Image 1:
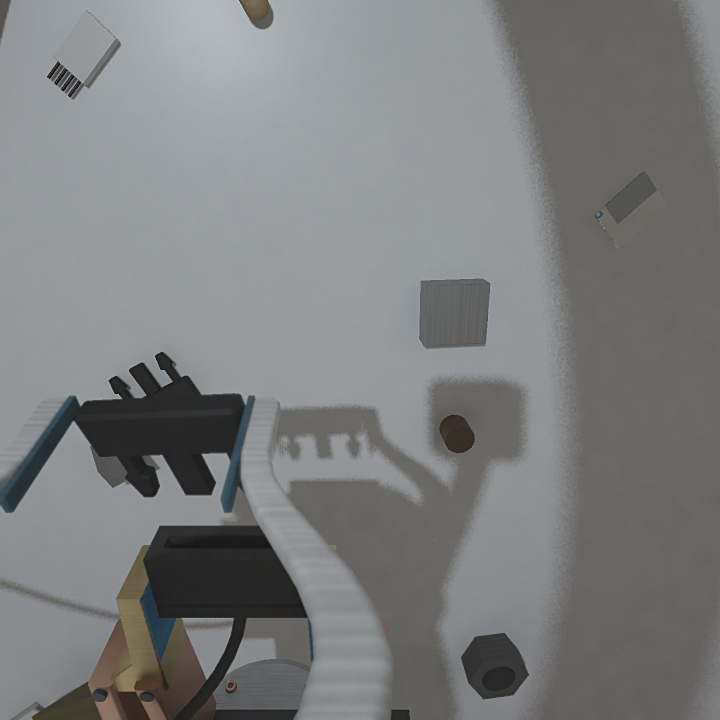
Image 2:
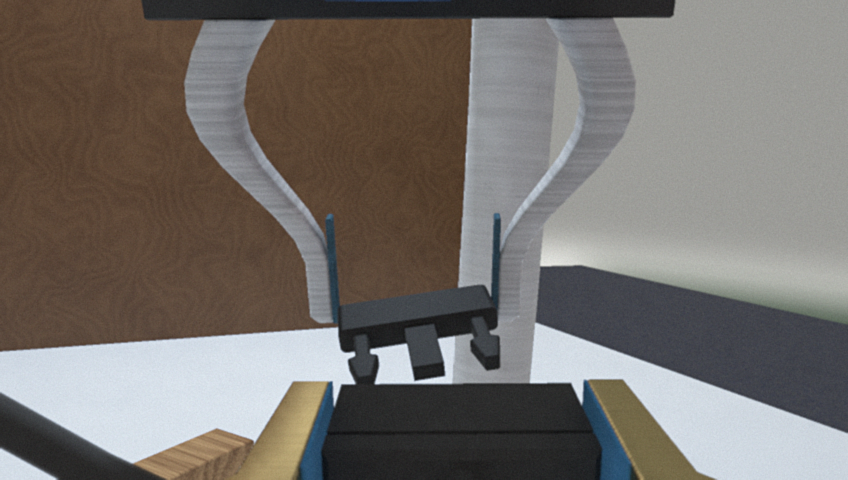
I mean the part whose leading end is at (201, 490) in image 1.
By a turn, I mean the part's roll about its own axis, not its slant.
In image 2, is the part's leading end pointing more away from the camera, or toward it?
Toward

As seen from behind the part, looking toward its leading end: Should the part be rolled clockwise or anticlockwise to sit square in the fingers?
Anticlockwise

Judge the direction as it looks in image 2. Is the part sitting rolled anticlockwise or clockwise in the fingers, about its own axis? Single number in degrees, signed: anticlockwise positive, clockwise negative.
5

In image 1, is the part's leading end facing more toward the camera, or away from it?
Away

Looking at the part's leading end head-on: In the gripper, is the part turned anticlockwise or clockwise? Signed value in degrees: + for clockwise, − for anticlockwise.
-5
